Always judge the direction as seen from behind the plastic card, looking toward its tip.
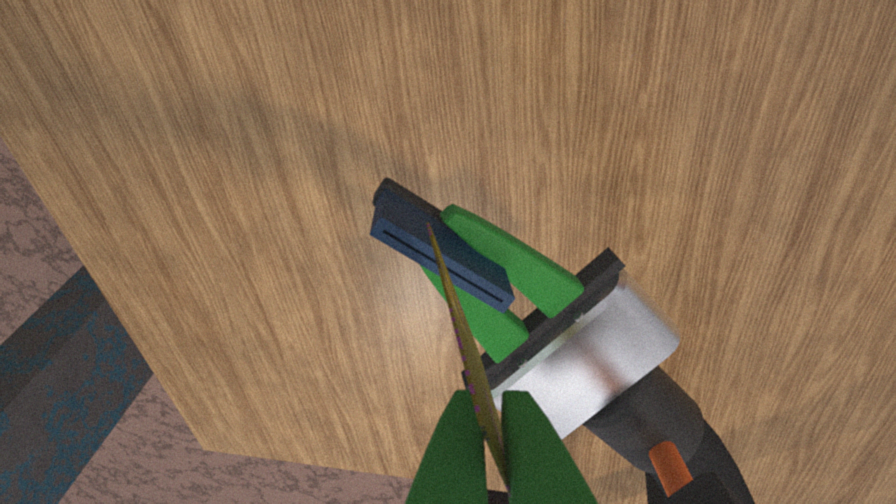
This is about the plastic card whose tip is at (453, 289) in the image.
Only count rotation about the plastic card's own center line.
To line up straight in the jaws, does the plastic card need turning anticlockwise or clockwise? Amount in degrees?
18° clockwise
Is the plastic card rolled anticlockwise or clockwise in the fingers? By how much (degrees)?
18° anticlockwise
